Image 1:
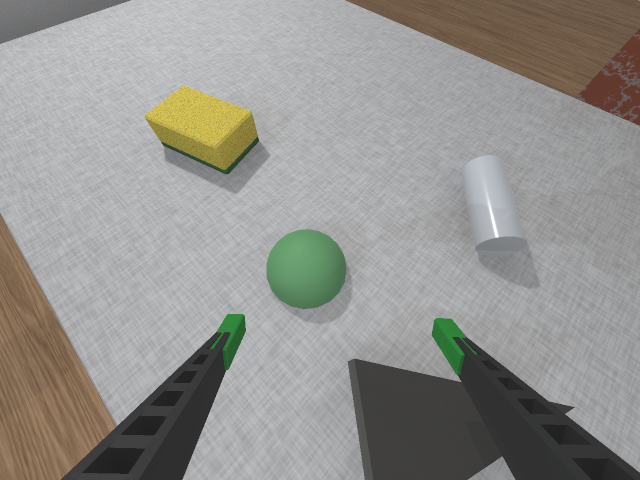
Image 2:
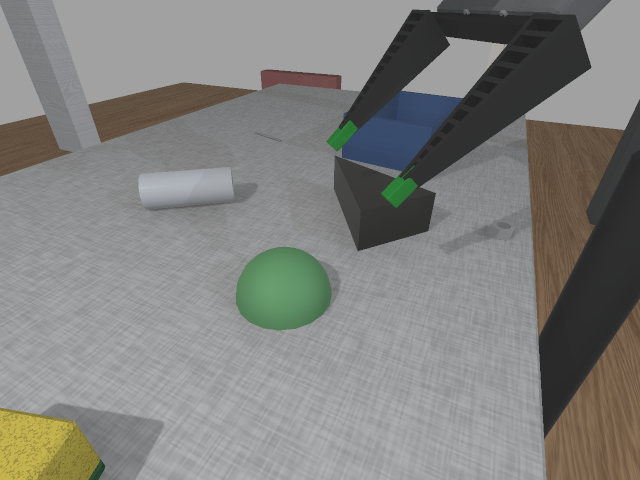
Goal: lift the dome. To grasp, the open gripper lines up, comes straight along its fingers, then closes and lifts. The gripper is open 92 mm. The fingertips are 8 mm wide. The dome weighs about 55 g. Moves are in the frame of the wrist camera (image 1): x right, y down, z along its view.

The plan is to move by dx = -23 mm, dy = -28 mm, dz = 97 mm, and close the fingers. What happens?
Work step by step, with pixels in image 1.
Open fingertips: [251, 254] and [357, 256]
Their height above the table: 10 mm
Way in: clear.
The fingers overlap it by 33 mm from their tips.
Width at the pads: 66 mm
Once gripped, the pads press on it about 15° from head-on.
Weight: about 55 g
Center of mass: [306, 263]
The pads can hold that.
Answer: It's held firmly, and lifts cleanly.

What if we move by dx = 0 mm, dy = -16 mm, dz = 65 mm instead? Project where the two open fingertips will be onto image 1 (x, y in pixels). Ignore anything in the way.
[270, 273] and [394, 275]

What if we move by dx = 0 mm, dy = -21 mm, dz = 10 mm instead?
[251, 277] and [424, 280]

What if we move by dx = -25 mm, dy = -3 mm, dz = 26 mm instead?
[216, 303] and [371, 307]
